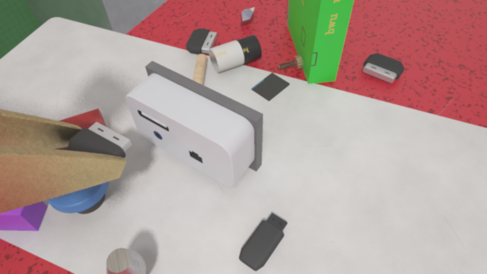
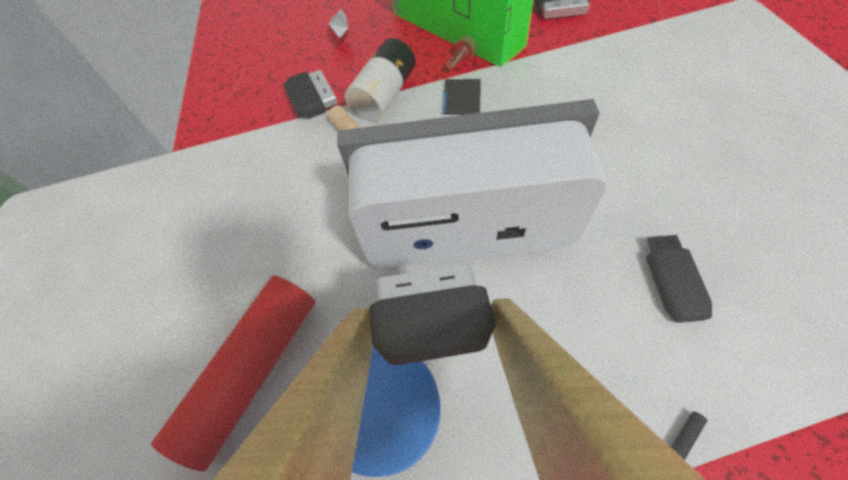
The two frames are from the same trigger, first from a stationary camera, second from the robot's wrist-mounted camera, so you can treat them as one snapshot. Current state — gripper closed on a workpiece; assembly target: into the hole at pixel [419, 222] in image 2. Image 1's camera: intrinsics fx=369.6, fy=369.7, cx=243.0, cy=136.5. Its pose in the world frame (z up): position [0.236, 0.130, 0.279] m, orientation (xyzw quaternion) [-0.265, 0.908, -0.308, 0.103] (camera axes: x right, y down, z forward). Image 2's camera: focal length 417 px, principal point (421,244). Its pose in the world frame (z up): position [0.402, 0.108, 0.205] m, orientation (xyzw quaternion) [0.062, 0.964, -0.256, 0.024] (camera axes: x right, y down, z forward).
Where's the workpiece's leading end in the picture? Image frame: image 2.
(424,275)
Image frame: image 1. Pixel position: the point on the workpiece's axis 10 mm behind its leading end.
(103,142)
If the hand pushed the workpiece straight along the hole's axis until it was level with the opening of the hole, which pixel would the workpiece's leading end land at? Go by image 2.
(415,193)
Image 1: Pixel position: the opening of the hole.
(153,120)
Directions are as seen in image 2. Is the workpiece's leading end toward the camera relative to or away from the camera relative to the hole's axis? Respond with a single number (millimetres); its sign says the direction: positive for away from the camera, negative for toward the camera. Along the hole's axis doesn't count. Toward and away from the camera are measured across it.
-20
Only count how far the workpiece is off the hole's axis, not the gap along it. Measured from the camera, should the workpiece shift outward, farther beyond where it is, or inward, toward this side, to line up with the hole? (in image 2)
Outward
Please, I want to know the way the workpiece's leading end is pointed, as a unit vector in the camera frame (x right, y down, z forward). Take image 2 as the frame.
[-0.15, -0.82, 0.55]
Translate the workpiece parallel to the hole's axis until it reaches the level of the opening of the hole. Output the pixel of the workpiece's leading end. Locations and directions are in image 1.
(147,103)
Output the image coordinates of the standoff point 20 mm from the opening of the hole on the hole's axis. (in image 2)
(424,264)
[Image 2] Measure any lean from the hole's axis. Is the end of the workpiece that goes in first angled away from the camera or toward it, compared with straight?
away
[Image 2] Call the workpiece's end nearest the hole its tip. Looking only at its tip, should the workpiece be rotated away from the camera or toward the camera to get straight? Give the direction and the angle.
Toward the camera, 3.9°
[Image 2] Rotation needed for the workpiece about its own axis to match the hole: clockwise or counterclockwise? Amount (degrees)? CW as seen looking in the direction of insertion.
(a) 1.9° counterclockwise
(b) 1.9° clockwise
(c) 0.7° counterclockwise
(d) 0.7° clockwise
a
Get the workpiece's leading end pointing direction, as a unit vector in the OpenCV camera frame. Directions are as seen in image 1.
[0.51, -0.65, 0.57]
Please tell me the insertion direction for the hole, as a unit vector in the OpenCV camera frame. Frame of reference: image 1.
[0.56, -0.66, 0.50]
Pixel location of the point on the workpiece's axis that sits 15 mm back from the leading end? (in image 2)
(431,316)
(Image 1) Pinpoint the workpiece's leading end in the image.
(113,133)
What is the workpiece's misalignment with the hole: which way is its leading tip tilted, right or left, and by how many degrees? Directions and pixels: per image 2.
Left, 3.5 degrees
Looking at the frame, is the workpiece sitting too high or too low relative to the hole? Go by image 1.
Too high
